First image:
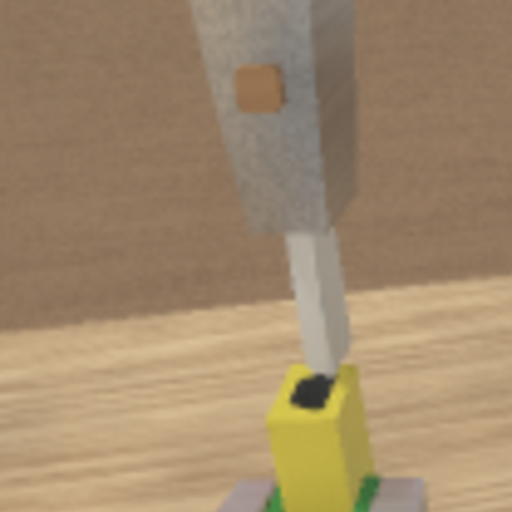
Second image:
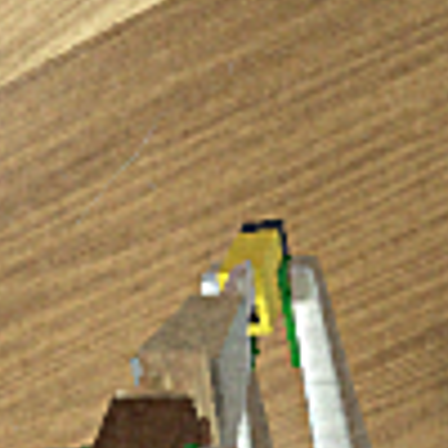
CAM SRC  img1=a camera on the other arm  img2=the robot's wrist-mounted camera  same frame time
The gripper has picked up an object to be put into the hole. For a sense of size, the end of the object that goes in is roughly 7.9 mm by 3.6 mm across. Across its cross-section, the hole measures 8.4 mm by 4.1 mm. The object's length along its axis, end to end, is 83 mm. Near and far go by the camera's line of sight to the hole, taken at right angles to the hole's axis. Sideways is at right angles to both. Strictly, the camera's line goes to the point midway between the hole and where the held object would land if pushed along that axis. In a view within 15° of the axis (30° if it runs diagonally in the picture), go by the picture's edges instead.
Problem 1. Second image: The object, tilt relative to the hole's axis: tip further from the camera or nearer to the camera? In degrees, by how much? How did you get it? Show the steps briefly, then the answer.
If it were straight, the object would be seen about 27° from end-on
It's seen about 27° from end-on
Its back end leans 27 - 27 = 0°
Final answer: 0°

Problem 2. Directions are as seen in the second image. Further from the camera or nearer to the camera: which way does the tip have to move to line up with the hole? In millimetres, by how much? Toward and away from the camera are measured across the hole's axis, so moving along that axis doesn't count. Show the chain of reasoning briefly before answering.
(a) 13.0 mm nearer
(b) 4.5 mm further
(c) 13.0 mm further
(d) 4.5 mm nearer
The second image: tip at (243, 281), hole at (244, 303)
The first image: tip at (328, 359), hole at (312, 391)
Let g be the gap along the axis, d the offset away from the second image's camera, and s the offset to the right in the second image
s ≈ -1.6 mm
In the second image it looks -3.4 mm out along the axis: 0.47 g + 0.88 d + 0.01 s = -3.4
In the first image it looks 3.0 mm out along the axis: 0.88 g - 0.31 d - 0.36 s = 3.0
Solving: g = 1.2 mm, d = -4.5 mm
Final answer: b

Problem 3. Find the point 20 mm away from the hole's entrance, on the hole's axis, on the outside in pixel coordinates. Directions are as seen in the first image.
(282, 214)

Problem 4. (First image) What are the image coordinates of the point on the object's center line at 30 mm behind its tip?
(289, 92)

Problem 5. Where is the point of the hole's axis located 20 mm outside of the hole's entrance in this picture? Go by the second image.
(219, 358)

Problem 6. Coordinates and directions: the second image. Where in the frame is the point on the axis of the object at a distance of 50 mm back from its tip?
(170, 438)

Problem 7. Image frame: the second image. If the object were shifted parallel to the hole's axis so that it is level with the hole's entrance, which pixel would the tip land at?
(245, 278)

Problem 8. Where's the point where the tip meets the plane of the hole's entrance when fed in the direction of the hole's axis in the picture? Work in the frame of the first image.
(330, 369)
